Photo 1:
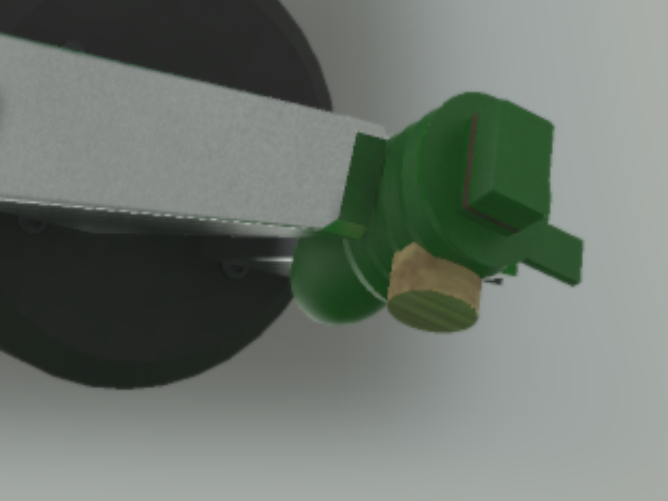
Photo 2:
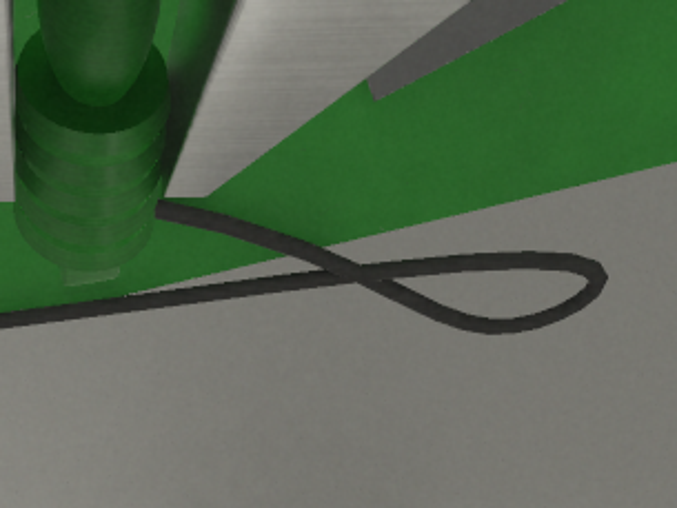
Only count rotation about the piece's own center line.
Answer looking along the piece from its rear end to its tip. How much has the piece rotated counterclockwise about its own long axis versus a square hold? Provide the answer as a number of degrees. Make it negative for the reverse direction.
+11
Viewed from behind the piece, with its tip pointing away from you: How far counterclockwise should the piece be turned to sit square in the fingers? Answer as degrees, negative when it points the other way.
-11
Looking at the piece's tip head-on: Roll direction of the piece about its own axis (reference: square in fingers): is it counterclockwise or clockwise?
Clockwise
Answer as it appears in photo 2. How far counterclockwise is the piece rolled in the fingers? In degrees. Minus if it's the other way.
+11
